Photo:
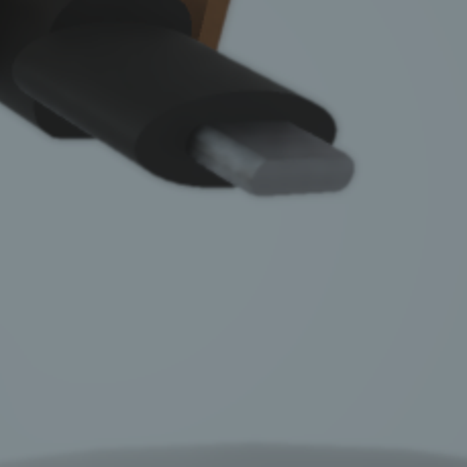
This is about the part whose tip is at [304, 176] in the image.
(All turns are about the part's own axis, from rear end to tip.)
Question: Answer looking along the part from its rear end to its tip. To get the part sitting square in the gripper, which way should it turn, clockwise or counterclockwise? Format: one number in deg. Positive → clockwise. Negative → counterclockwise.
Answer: -15
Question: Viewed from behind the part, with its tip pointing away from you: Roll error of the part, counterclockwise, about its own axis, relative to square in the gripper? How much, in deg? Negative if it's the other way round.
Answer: -15
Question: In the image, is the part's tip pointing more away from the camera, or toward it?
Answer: toward
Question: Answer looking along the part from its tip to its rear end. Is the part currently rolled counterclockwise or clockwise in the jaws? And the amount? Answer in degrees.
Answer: counterclockwise, 15°
